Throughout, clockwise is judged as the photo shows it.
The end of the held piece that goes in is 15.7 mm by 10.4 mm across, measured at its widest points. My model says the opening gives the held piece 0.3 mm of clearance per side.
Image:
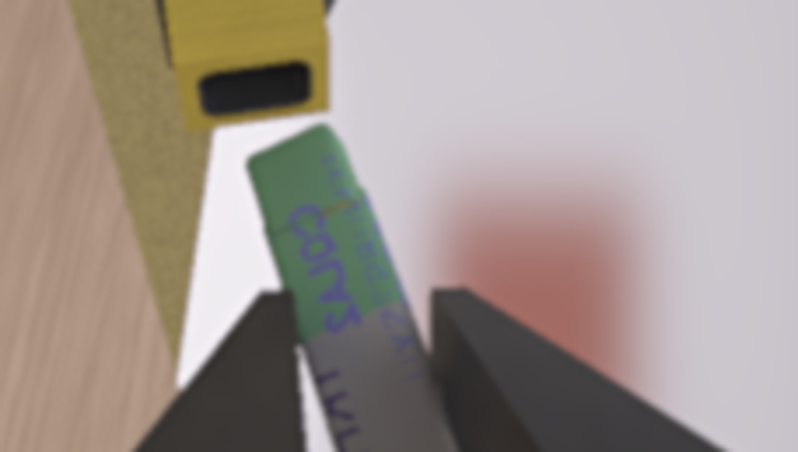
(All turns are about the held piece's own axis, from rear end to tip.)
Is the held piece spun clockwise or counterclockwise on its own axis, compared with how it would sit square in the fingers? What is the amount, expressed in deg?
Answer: 21 degrees counterclockwise

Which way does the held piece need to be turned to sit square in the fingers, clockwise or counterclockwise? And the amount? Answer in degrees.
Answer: 21 degrees clockwise
